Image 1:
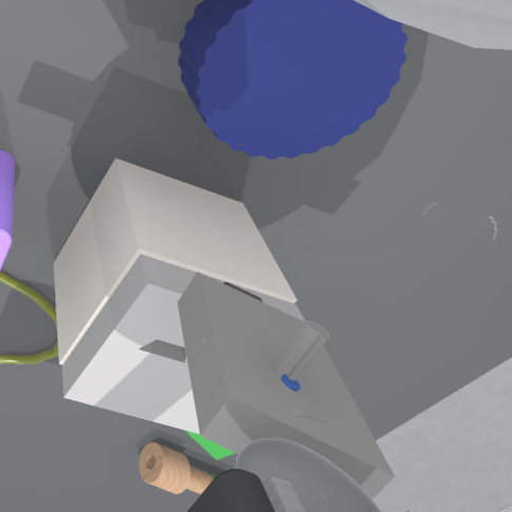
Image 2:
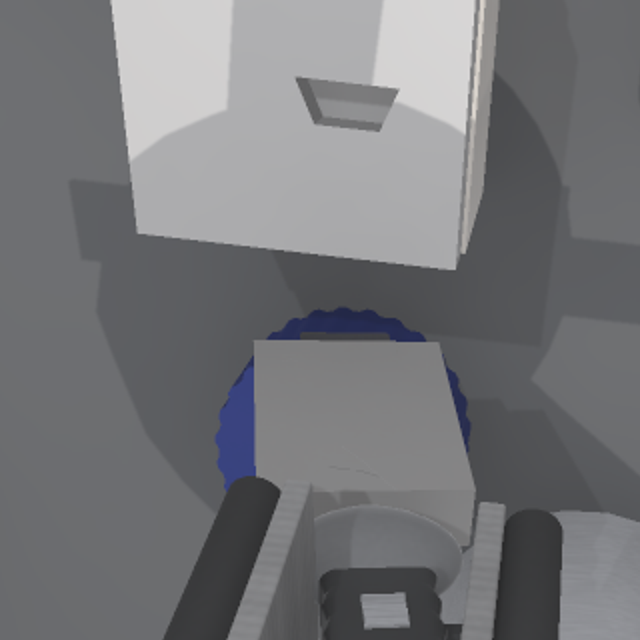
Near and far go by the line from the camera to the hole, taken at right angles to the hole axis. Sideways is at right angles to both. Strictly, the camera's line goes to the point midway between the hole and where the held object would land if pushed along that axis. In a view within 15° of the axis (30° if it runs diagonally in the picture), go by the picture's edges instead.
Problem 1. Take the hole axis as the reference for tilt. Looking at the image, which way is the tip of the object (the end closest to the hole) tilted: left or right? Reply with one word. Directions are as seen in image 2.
left

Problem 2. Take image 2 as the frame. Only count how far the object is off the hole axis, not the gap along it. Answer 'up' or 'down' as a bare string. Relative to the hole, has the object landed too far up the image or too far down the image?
down

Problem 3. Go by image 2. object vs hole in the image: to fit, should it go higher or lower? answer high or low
high

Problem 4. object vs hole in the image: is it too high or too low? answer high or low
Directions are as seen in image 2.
low

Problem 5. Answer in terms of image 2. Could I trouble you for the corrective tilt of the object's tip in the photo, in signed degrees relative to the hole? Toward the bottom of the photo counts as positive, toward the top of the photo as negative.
+10°

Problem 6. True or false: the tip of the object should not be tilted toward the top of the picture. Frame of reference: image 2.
True
